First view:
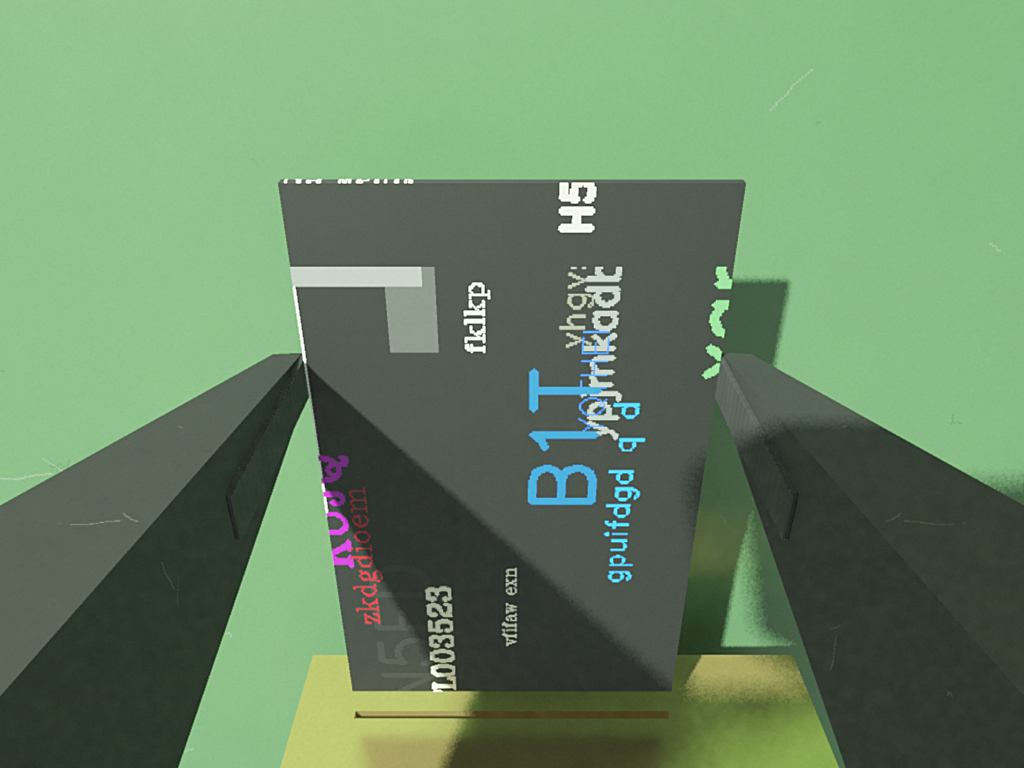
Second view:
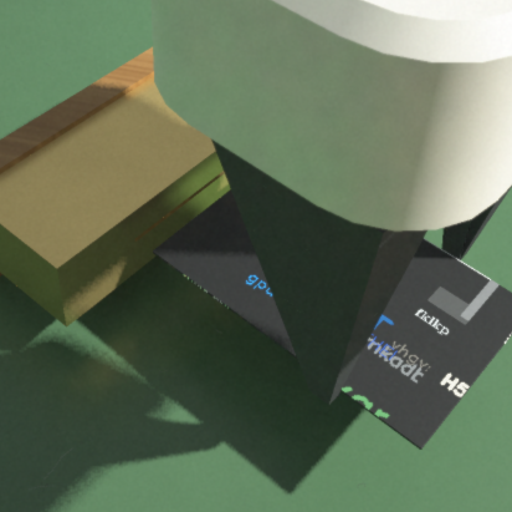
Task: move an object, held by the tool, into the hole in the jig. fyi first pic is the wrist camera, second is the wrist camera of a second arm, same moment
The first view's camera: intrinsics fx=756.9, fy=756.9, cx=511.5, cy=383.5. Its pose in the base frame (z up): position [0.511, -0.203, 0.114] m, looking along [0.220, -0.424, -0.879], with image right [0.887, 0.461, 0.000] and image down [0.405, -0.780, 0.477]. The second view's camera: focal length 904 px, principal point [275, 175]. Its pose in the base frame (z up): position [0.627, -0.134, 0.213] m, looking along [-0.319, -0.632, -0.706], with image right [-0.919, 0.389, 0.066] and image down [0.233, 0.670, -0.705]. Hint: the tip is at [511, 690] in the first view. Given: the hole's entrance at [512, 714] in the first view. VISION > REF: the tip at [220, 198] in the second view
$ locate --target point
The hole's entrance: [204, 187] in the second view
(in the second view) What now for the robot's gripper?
It's lined up and straight, so guide it straight in.
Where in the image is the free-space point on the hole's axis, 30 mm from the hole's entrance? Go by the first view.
[512, 584]
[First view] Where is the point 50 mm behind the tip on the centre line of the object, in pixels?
[511, 442]
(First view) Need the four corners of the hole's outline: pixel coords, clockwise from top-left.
[360, 710], [663, 710], [665, 718], [358, 718]
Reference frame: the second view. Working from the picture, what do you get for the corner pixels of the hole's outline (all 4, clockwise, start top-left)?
[137, 236], [263, 139], [263, 143], [137, 240]
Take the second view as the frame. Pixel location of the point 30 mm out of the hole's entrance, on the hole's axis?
[285, 241]
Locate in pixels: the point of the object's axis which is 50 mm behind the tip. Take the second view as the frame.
[362, 293]
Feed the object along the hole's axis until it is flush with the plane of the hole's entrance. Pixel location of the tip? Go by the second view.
[204, 187]
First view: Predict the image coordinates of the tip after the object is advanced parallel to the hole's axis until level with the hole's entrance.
[511, 714]
